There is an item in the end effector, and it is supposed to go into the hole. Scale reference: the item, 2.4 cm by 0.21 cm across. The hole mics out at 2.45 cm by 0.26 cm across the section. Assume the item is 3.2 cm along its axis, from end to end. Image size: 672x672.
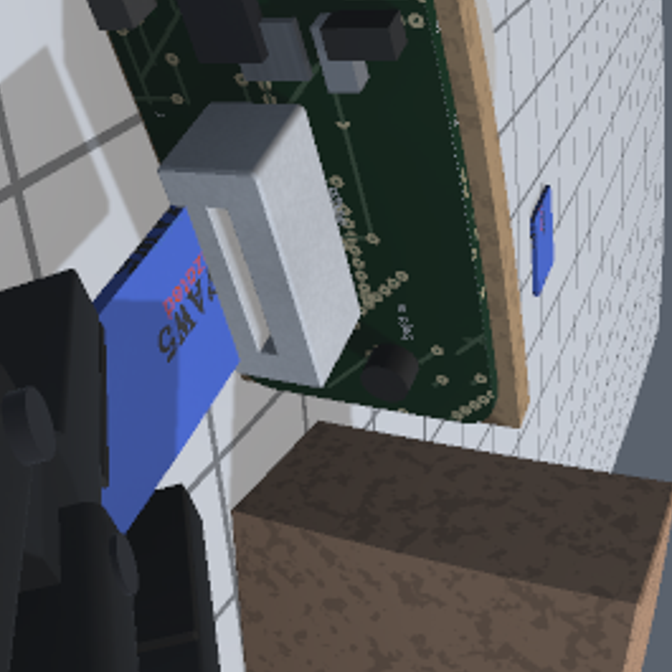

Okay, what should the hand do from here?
Swing the item's rear end 3° away from the viewer, pivoting on its leading end. Move the item 3.7 mm to the right and 2.5 mm away from the viewer. Then guide it straight in.
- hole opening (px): [244, 285]
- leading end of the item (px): [208, 286]
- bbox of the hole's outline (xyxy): [207, 208, 276, 354]
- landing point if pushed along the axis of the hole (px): [226, 259]
